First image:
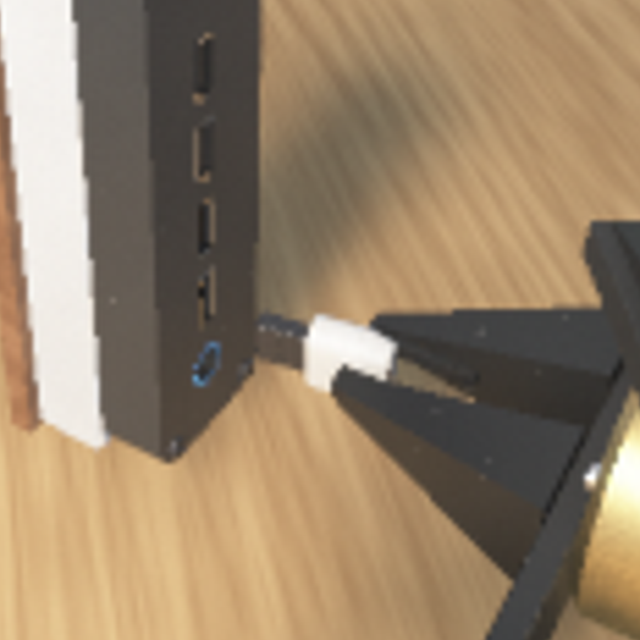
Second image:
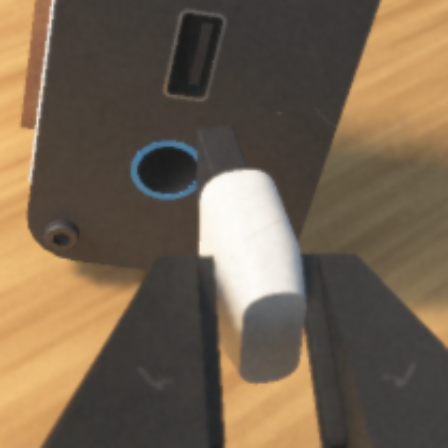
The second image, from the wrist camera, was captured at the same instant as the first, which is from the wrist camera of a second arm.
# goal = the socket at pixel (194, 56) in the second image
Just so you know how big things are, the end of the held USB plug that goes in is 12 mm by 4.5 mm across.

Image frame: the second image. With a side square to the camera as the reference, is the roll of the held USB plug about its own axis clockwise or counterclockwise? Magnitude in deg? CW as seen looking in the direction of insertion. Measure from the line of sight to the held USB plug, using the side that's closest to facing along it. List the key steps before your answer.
Across its leading end, its midline runs from (196, 164) to (230, 160)
Square to the camera, that would run from (196, 168) to (230, 156)
So it's rolled about 15° clockwise
Final answer: clockwise, 15°
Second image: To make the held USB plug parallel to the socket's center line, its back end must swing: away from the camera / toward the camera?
toward
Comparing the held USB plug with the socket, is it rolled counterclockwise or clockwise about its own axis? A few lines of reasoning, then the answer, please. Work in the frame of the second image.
Across its leading end, its midline runs from (196, 164) to (230, 160)
Matched to the socket, that would run from (196, 162) to (230, 162)
So it's rolled about 11° counterclockwise
Final answer: counterclockwise
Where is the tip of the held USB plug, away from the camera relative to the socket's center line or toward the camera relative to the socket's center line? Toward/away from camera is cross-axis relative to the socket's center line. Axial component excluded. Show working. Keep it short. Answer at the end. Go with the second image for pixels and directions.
The second image: leading end at (213, 162), socket at (194, 56)
The first image: leading end at (260, 335), socket at (206, 298)
Let g be the gap along the axis, d the offset away from the second image's camera, and s the offset to the right in the second image
s ≈ 1.7 mm
In the second image it looks 13.5 mm out along the axis: 0.55 g + 0.84 d - 0.01 s = 13.5
In the first image it looks 13.9 mm out along the axis: 0.91 g + 0.36 d + 0.21 s = 13.9
Solving: g = 11.5 mm, d = 8.6 mm
Final answer: away
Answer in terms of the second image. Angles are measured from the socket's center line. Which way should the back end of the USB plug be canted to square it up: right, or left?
It should be canted left.
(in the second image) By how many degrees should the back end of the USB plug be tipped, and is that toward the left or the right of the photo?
10°, toward the left.
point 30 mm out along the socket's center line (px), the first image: (328, 349)
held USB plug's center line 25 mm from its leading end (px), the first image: (371, 366)
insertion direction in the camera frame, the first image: [-0.81, -0.29, 0.51]
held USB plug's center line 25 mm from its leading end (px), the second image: (261, 308)
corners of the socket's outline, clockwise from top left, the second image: (183, 11), (224, 17), (204, 99), (165, 93)
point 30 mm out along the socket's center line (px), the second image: (201, 208)
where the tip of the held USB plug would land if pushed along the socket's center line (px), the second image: (210, 109)
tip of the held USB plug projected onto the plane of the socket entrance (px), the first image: (215, 316)
